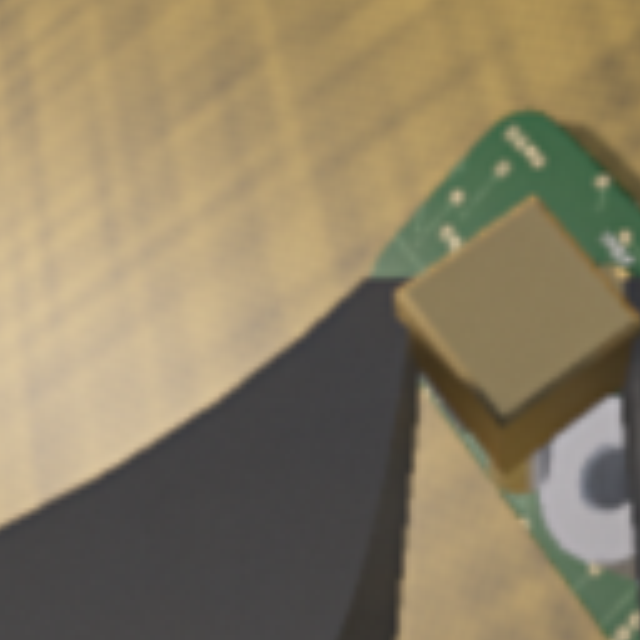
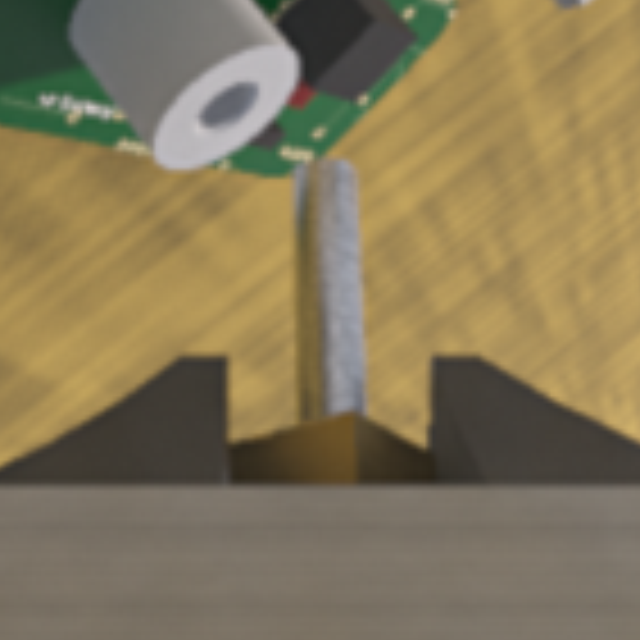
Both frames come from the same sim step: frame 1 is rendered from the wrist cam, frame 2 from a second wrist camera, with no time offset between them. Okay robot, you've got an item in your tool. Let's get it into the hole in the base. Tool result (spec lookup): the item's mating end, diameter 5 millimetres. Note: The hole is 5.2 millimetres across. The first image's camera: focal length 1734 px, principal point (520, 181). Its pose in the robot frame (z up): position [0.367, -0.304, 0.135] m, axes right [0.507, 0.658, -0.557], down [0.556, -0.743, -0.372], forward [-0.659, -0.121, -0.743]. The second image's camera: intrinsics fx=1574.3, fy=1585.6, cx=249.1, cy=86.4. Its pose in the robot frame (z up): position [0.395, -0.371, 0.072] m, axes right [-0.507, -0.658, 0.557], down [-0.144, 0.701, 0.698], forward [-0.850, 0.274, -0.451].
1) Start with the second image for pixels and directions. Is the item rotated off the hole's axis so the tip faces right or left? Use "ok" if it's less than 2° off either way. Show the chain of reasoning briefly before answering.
Tip at (324, 174)
20 mm back along its center line: (331, 428)
If it were straight, that would be at (488, 381)
The difference has a component of 151.1 px left
At about 14.36 px/mm, that's 151.1 / 14.36 = 10.5 mm
Its tail end leans asin(10.5 / 20) = 32° that way, so its tip points right
Final answer: Right
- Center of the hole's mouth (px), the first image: (610, 478)
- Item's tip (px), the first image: (519, 463)
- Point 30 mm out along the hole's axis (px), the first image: (385, 371)
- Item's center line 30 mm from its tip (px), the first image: (519, 317)
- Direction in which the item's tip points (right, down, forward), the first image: [0.00, 0.45, 0.89]
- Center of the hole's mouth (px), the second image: (227, 109)
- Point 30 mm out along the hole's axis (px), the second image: (462, 412)
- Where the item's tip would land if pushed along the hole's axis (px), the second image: (255, 87)
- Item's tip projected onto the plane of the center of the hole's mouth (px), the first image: (582, 492)
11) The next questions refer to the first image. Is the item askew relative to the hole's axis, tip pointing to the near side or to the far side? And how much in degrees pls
Far side, 30°
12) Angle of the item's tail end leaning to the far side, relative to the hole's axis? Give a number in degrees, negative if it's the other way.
-30
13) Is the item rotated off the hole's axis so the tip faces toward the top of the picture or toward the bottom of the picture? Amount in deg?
Down, 16°
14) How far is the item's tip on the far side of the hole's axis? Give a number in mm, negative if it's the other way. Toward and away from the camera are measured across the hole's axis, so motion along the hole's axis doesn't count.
1.9
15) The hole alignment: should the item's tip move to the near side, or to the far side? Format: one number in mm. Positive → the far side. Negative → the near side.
-1.9
